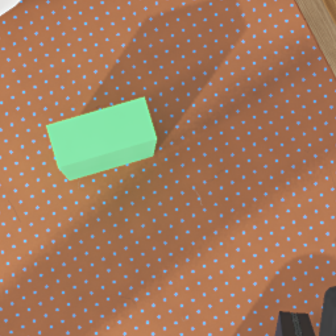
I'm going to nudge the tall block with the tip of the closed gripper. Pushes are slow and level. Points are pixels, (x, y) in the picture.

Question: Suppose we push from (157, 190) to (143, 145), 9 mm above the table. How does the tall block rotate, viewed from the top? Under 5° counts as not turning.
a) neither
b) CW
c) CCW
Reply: c

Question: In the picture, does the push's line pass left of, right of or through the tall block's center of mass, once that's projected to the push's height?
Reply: Right of it

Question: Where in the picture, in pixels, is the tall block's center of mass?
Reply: (103, 142)

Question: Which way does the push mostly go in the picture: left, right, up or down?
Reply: up
